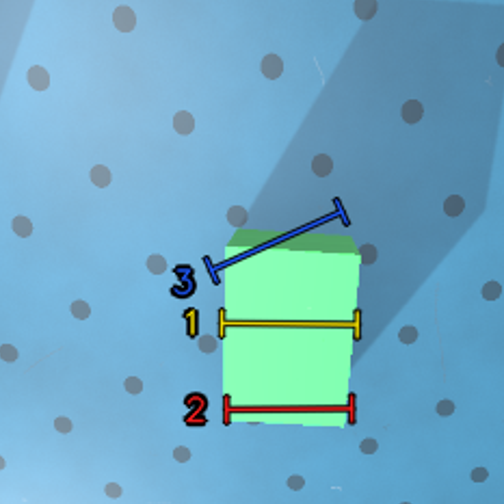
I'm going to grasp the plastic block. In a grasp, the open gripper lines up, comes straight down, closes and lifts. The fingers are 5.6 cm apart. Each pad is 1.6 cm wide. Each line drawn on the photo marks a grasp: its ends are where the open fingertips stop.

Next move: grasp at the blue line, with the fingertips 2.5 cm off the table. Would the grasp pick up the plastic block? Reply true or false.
false
